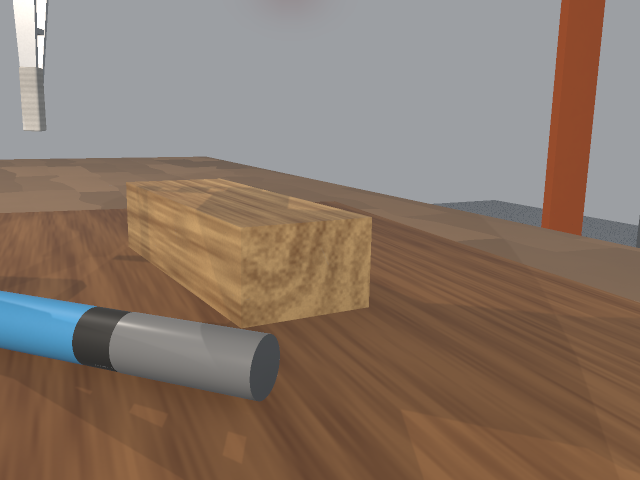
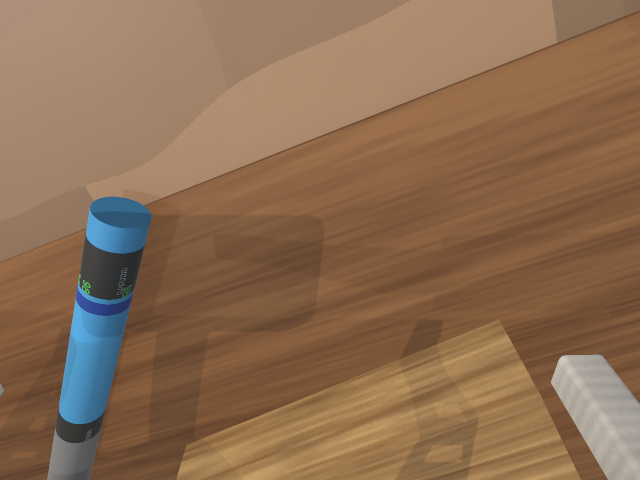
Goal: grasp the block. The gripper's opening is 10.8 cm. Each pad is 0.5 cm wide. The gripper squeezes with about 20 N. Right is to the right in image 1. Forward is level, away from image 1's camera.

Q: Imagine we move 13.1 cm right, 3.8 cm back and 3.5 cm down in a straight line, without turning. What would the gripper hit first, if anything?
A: The block
